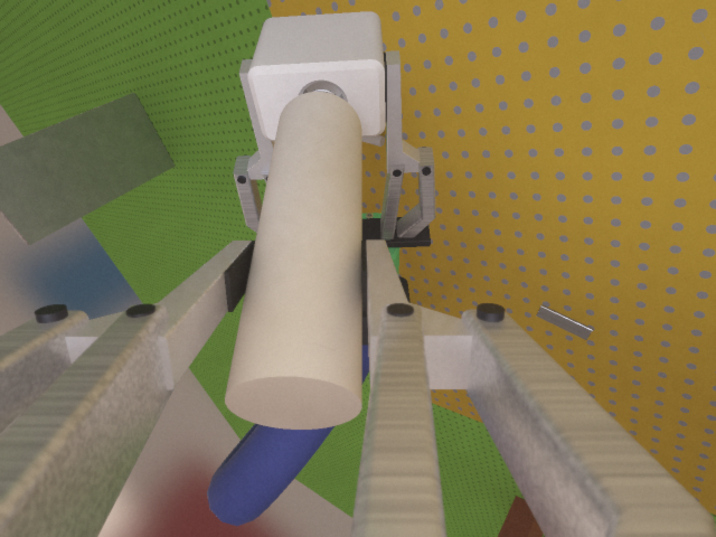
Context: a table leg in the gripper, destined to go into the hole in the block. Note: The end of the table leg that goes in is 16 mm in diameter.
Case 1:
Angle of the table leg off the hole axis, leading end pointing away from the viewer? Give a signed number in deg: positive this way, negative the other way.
0

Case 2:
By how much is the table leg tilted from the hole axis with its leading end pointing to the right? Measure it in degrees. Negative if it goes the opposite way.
0
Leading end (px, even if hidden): (322, 106)
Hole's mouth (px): (322, 104)
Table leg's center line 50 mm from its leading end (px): (314, 188)
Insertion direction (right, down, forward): [0.00, -0.78, 0.63]

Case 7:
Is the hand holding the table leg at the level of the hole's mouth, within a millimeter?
Yes
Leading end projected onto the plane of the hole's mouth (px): (322, 106)
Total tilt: 0°
